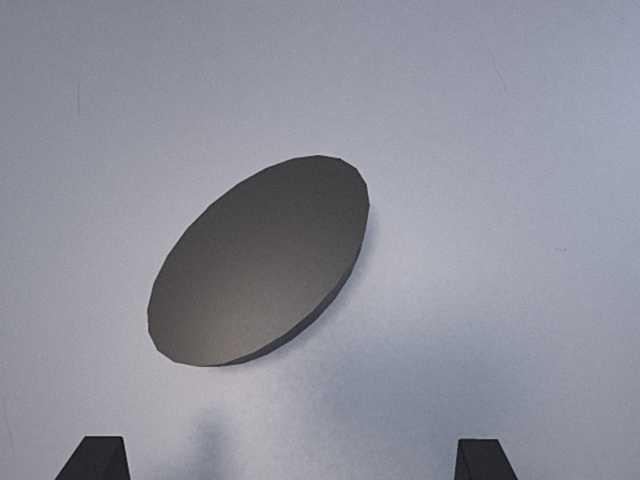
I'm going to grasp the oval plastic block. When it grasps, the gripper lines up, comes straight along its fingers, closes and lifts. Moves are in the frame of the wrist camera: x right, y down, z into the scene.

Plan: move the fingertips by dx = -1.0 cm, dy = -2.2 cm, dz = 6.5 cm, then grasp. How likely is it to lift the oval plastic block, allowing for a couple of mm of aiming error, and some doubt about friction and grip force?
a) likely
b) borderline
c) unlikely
b

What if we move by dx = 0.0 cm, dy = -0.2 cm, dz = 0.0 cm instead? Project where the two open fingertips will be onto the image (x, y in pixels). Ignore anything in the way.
(127, 449) and (455, 451)
